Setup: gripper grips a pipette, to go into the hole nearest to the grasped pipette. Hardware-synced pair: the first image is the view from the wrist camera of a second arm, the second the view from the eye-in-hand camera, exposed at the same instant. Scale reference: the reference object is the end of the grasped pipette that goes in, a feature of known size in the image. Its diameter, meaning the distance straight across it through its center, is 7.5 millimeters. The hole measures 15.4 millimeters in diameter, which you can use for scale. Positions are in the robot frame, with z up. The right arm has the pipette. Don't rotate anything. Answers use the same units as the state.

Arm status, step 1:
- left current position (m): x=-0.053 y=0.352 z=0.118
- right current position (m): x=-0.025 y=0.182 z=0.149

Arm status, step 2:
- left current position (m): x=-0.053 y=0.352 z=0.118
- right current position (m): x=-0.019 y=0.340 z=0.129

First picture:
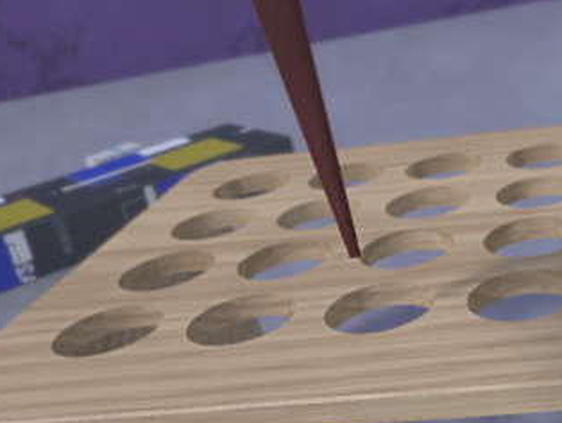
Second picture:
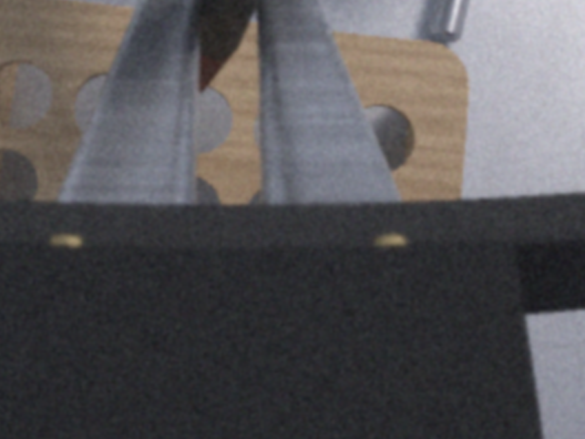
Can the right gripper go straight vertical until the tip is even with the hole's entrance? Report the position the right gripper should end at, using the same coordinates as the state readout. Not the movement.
x=-0.019 y=0.340 z=0.119

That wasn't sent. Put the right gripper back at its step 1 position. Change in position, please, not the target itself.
x=-0.006 y=-0.158 z=0.020
